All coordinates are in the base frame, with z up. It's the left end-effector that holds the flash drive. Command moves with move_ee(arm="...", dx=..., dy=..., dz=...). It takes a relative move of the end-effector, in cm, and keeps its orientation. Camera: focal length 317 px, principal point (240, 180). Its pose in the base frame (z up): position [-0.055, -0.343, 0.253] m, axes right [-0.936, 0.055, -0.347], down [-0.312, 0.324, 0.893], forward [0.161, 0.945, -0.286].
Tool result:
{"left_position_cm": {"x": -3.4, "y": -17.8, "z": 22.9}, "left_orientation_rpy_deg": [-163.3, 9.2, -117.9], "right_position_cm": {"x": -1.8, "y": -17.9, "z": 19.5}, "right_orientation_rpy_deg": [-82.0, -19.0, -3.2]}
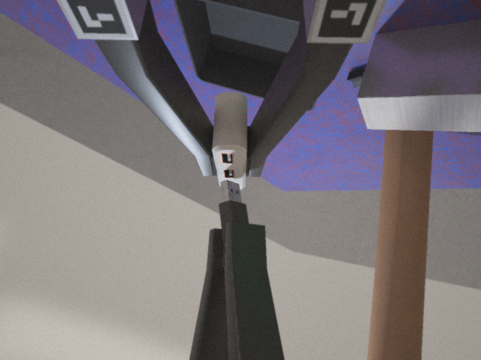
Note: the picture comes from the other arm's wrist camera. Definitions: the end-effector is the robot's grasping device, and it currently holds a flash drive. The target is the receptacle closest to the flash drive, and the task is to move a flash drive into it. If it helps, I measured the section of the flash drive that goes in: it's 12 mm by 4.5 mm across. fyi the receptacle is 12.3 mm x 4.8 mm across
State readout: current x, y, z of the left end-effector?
{"x": -3.4, "y": -17.8, "z": 22.9}
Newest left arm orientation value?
[-163.3, 9.2, -117.9]
